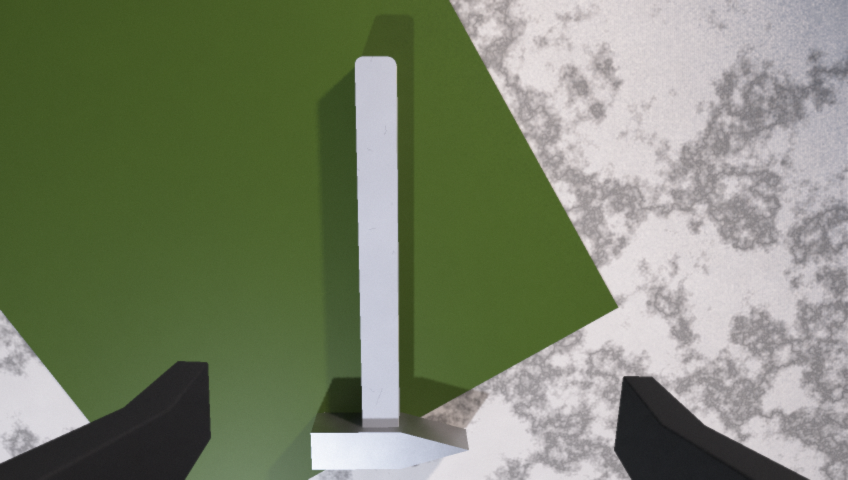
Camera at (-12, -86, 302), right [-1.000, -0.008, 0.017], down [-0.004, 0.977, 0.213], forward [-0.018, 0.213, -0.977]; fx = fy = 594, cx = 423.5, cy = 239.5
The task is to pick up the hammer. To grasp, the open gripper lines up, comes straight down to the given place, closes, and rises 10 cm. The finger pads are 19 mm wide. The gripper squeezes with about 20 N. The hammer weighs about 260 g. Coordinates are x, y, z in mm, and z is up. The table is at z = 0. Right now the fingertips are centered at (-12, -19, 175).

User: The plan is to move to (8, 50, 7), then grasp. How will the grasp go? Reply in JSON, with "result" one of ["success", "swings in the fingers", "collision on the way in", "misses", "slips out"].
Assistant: {"result": "success"}

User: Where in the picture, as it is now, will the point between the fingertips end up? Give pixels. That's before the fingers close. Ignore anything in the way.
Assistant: (375, 372)
